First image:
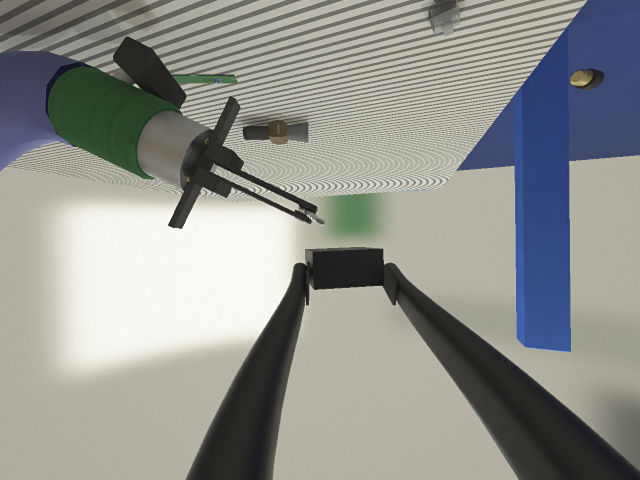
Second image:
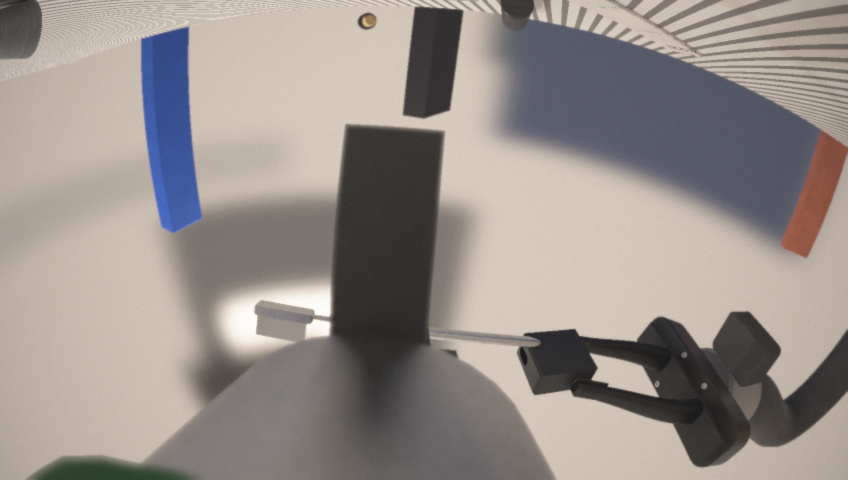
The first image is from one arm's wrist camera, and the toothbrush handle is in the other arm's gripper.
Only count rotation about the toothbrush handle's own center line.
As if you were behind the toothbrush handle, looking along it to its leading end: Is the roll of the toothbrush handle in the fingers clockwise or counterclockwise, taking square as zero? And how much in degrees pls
Counterclockwise, 0.2°
